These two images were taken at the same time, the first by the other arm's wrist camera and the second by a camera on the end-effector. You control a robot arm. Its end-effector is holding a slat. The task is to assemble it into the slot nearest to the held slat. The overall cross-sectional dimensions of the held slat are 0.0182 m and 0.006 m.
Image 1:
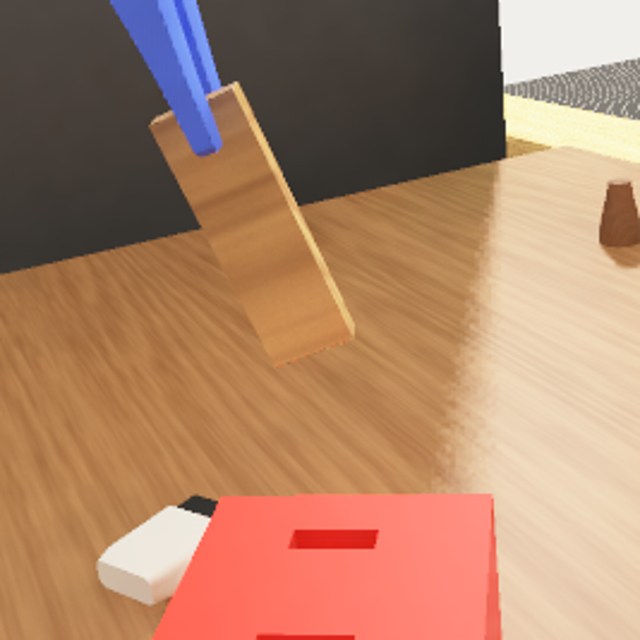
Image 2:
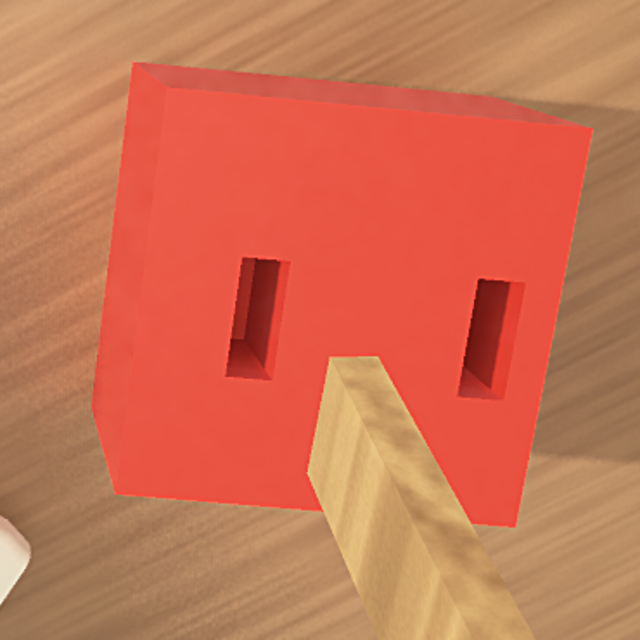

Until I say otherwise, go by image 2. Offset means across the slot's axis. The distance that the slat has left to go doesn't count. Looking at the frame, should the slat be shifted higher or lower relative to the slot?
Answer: Lower
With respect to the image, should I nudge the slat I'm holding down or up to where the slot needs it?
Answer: down
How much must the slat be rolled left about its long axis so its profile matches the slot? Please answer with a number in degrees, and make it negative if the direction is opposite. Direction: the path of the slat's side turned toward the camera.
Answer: -4
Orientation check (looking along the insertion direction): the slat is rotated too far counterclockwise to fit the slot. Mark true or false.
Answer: True
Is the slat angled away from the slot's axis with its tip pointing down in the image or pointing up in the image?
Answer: Up
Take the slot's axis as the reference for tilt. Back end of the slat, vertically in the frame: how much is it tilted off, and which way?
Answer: 18°, down
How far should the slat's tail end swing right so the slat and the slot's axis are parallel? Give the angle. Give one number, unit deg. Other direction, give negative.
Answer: -3
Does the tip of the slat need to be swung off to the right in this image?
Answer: Yes.
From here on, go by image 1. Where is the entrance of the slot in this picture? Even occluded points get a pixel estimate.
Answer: (333,539)
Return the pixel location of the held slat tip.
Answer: (315,347)
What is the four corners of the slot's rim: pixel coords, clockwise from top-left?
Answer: (294,529), (379,529), (374,548), (287,548)
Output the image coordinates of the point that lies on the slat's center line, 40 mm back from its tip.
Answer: (231,180)
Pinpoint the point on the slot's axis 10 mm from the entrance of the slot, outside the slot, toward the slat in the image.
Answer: (328,501)
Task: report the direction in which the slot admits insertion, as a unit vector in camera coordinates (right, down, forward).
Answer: [0.11, 0.92, 0.37]
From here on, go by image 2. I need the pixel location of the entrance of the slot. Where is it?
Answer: (257,319)
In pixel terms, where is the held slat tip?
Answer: (341,415)
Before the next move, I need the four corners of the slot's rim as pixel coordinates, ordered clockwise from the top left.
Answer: (242,256), (290,261), (272,380), (224,376)
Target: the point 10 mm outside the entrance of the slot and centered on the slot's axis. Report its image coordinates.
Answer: (271,337)
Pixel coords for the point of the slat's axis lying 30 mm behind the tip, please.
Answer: (426,589)
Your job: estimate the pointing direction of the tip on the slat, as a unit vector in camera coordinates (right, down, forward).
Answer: [-0.08, -0.50, 0.86]
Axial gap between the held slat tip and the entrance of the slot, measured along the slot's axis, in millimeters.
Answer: 47.8 mm
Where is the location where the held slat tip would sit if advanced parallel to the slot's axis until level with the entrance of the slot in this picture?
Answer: (258,310)
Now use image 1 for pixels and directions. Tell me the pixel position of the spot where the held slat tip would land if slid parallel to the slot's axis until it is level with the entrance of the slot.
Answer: (339,538)
